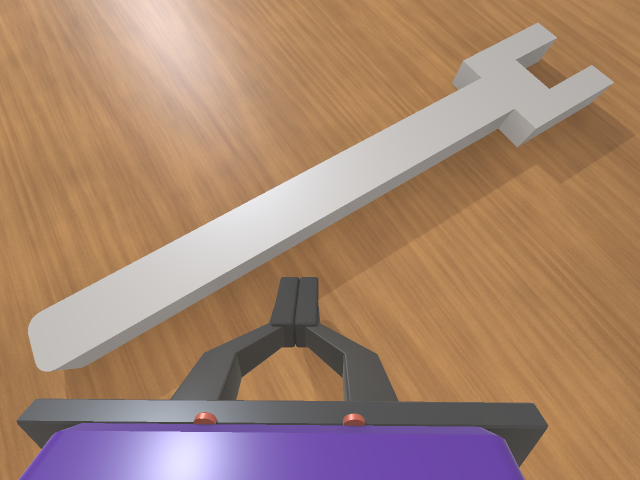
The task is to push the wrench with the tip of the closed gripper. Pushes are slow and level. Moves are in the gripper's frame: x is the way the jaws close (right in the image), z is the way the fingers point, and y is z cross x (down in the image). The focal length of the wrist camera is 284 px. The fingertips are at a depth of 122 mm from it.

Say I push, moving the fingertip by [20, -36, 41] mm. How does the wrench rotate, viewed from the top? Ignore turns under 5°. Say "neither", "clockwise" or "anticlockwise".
clockwise
